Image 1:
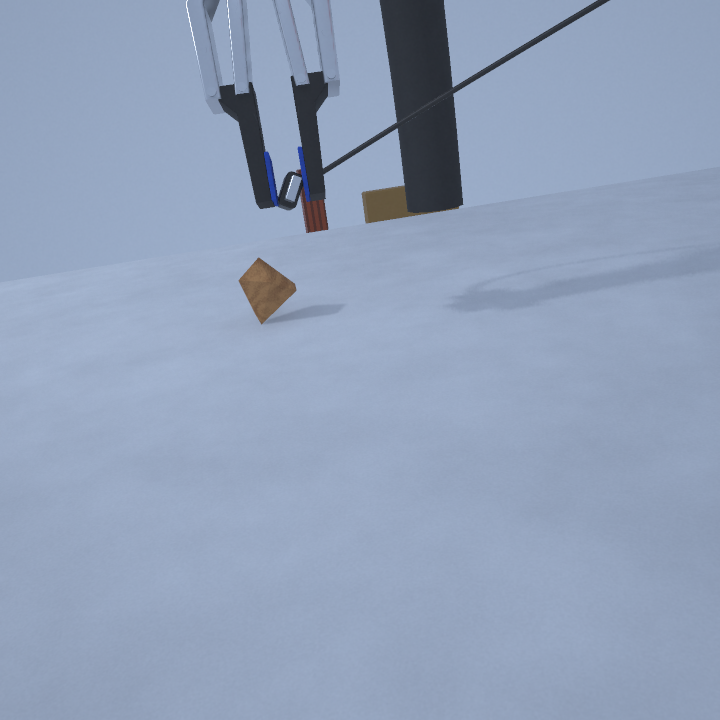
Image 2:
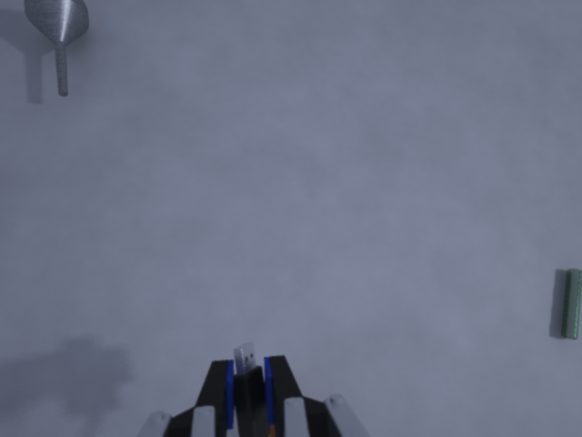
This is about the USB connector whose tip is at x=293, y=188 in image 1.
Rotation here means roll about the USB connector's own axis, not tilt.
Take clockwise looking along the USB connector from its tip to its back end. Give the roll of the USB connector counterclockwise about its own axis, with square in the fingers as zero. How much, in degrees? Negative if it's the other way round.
-28

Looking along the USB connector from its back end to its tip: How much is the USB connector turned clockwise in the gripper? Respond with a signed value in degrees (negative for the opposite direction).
-28

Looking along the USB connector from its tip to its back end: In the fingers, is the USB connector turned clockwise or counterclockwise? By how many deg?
Clockwise, 28°
